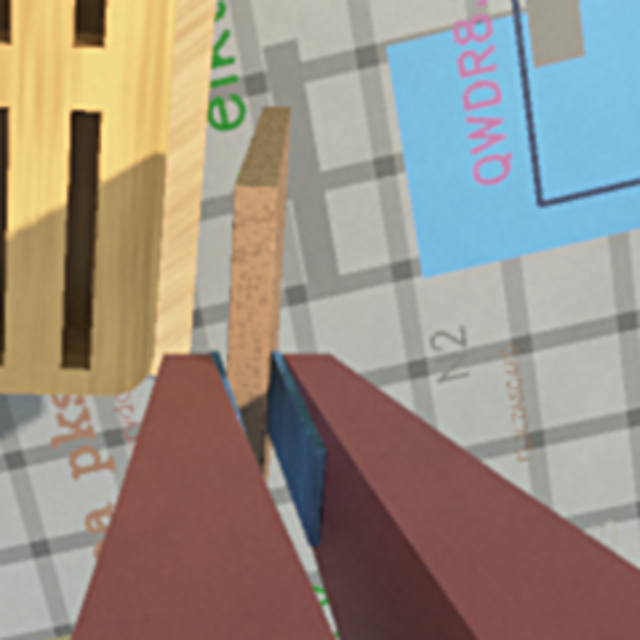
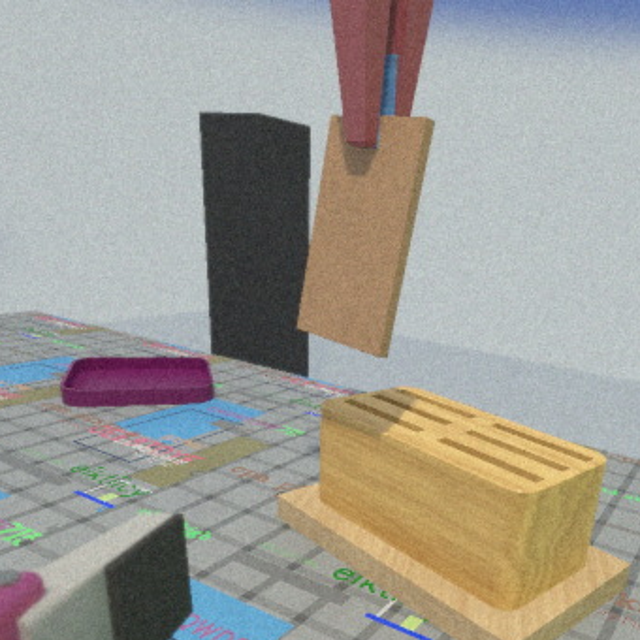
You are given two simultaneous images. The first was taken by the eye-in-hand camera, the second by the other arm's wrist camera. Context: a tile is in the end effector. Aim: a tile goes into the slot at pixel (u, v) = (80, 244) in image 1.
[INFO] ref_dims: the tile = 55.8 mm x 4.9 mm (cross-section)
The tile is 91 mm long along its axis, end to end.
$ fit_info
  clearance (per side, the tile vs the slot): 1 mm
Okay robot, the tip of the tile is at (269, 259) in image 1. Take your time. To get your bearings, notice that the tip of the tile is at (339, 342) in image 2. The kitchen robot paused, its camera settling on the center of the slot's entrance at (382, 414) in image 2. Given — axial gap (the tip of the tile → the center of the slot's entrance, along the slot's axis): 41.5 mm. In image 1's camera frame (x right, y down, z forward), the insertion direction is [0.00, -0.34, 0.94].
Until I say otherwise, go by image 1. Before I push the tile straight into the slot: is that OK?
Not yet. Swing the tile's rear end 10° right, pivoting on its tip. Twist it 2° clockwise, as seen from its rear end. Move the tile 35.1 mm left and 7.0 mm down in the image. Then slide it straight in.
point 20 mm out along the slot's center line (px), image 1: (80, 267)
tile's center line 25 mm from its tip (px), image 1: (264, 290)
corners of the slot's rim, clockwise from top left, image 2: (342, 400), (352, 399), (426, 429), (416, 432)
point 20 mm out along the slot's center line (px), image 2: (384, 376)
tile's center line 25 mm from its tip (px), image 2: (349, 284)
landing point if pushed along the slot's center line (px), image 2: (337, 431)
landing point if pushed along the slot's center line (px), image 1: (243, 212)
